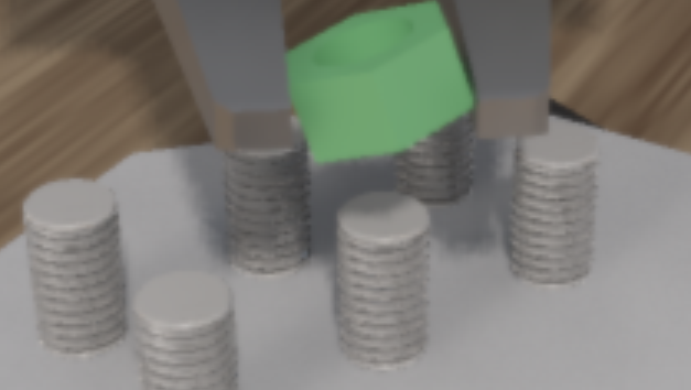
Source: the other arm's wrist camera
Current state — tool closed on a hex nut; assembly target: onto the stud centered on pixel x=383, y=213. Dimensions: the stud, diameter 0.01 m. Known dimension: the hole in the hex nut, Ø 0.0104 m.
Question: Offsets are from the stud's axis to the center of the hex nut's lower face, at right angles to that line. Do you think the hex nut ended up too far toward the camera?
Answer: Yes
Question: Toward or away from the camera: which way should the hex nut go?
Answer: Away from the camera
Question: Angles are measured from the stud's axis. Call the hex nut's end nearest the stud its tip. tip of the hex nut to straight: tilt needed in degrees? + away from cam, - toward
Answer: +9°
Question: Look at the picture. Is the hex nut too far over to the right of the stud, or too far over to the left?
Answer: right
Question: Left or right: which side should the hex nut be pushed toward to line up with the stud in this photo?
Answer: left
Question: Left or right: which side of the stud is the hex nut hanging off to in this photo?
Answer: right
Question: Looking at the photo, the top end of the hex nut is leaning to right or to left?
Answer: left
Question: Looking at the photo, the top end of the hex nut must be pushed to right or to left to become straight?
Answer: right
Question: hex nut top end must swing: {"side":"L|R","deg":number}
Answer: {"side":"R","deg":19}
